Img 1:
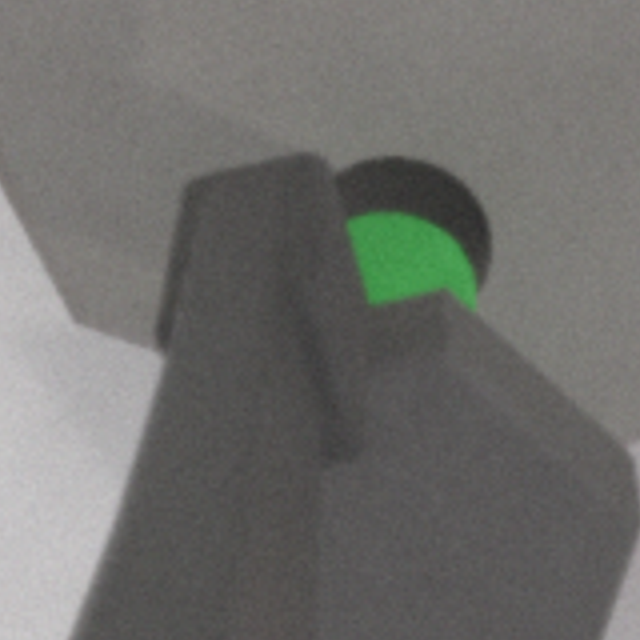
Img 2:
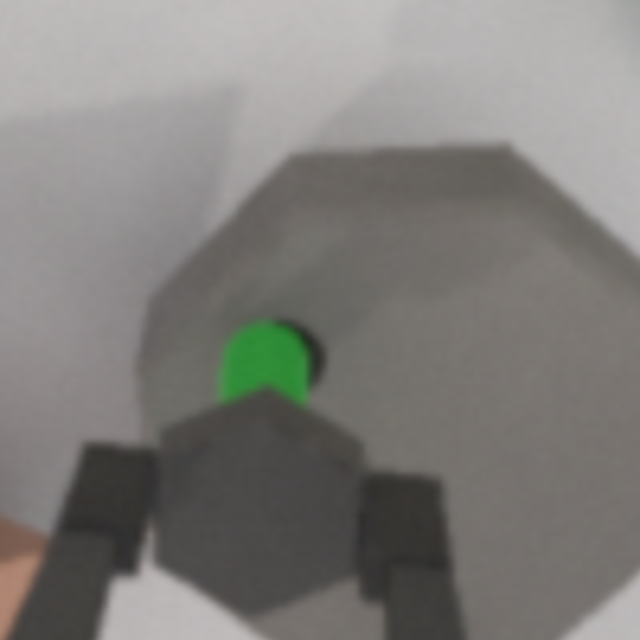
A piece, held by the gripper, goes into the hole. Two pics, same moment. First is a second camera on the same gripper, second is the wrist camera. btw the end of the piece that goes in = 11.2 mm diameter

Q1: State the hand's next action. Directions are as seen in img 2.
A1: Shift the piece 0.22 cm right and 0.12 cm away from the camera. Then guide it straight in.

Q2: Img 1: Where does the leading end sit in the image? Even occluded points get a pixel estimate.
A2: (387, 295)

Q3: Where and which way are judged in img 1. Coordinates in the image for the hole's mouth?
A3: (394, 248)

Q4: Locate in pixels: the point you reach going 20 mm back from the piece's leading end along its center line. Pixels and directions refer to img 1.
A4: (381, 448)

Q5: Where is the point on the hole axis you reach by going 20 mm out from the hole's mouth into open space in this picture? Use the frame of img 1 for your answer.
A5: (389, 394)

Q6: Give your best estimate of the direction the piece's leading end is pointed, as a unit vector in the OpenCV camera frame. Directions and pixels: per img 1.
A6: [-0.03, -0.43, 0.90]

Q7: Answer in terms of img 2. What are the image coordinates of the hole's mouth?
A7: (281, 361)

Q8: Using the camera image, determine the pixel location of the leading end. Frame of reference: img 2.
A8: (264, 360)

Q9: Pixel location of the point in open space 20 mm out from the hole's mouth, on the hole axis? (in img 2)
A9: (279, 448)

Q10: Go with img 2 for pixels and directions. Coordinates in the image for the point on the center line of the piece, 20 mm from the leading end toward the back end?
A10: (261, 448)

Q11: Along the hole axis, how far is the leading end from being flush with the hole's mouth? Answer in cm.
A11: 0.17 cm

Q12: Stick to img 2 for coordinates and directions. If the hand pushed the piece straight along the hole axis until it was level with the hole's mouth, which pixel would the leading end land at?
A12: (265, 353)

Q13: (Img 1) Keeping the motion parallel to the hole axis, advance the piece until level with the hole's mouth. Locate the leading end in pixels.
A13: (387, 283)
